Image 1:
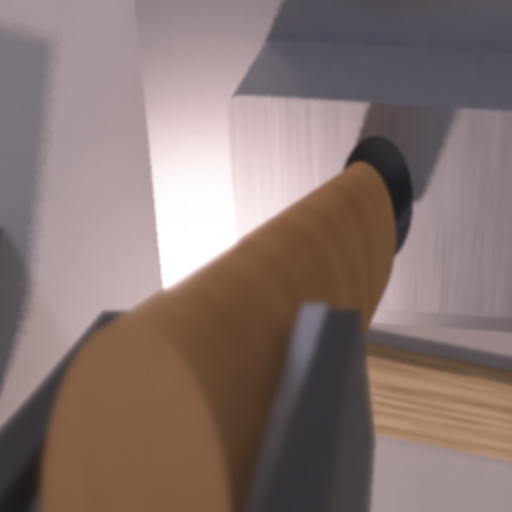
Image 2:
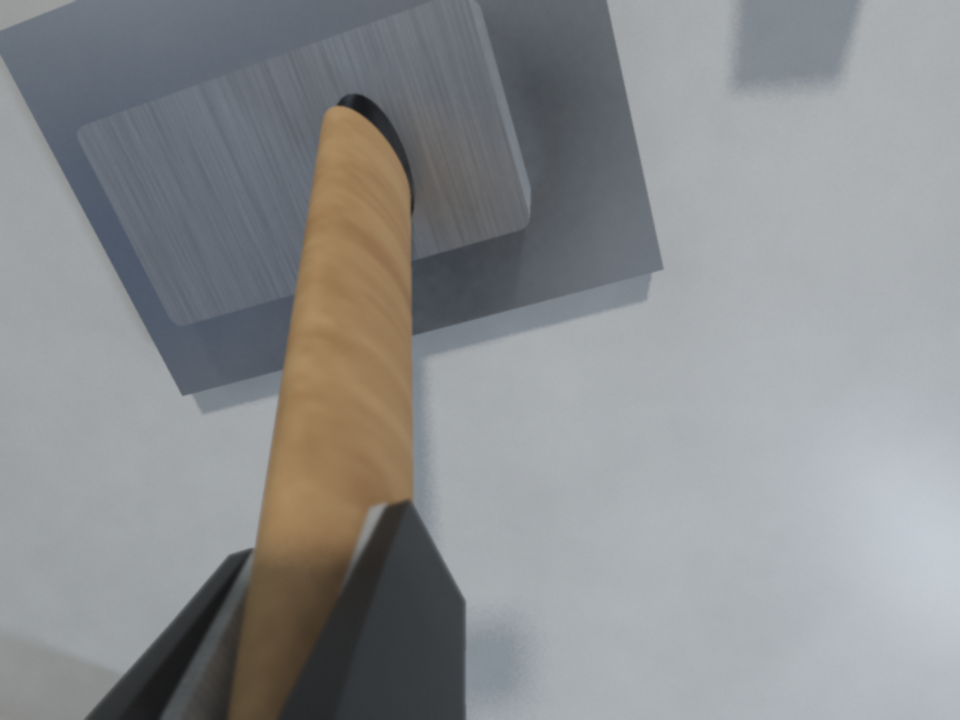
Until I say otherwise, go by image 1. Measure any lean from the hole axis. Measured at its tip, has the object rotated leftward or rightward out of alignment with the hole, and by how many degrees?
Rightward, 5°

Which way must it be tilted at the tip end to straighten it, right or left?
left

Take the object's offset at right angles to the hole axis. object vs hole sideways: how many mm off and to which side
1 mm, left

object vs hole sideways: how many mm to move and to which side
1 mm, right

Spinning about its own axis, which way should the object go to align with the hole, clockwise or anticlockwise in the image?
It should go clockwise.

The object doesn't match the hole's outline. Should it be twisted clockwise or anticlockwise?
clockwise

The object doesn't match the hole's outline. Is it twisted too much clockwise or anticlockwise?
anticlockwise

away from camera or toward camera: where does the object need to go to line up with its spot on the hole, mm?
toward camera, 1 mm

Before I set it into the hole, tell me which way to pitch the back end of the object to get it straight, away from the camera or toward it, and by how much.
Away from the camera by 23°
